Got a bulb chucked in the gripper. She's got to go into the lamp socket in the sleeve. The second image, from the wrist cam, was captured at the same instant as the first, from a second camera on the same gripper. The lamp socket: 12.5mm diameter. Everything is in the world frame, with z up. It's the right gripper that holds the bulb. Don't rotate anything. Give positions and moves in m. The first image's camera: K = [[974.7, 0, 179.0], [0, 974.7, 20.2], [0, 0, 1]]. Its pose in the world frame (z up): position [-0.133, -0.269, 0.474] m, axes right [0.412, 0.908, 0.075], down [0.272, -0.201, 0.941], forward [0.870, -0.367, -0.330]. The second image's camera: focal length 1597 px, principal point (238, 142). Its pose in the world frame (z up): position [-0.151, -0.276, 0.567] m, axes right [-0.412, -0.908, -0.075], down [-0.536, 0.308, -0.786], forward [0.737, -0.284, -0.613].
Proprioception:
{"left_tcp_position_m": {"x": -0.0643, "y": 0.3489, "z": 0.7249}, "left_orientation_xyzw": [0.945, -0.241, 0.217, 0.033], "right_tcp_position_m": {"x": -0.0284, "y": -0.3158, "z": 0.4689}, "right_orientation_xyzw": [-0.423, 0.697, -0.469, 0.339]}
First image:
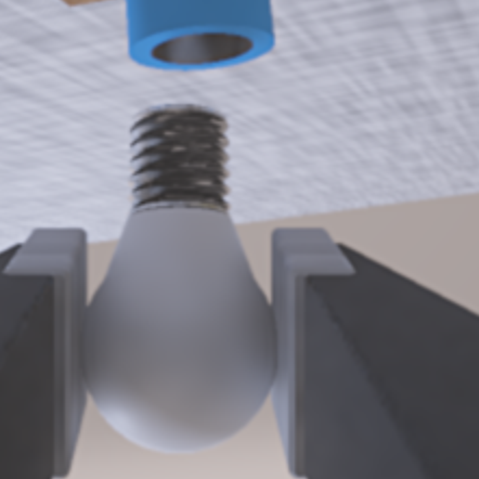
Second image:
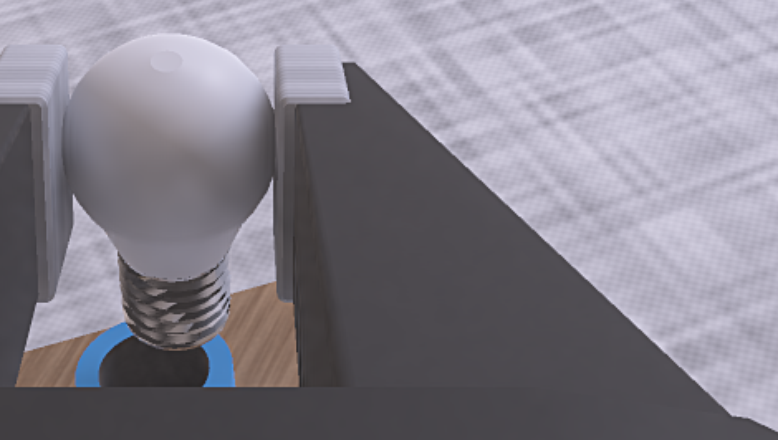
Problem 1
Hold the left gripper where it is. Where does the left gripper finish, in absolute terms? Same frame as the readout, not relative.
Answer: {"x": -0.0643, "y": 0.3489, "z": 0.7249}
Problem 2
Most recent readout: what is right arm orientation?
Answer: [-0.423, 0.697, -0.469, 0.339]
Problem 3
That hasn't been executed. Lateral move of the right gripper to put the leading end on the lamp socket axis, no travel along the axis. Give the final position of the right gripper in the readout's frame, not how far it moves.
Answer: {"x": -0.0277, "y": -0.3124, "z": 0.4689}
